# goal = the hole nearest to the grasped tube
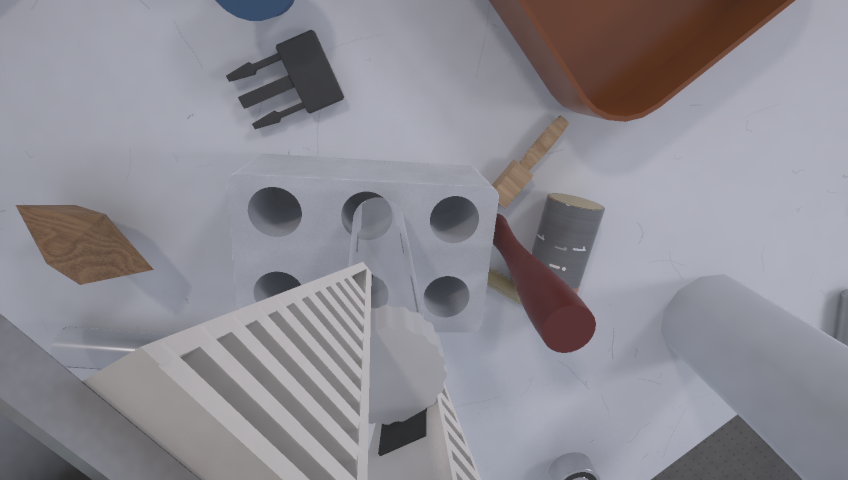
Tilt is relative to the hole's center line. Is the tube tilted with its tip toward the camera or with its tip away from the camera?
It's tilted 2° with its tip toward the camera.
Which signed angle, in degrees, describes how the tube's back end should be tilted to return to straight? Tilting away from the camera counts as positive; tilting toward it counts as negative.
-2°
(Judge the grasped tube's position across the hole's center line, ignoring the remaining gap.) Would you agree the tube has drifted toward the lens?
Yes
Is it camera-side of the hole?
Yes.
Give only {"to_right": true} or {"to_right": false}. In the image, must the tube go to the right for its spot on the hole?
{"to_right": false}
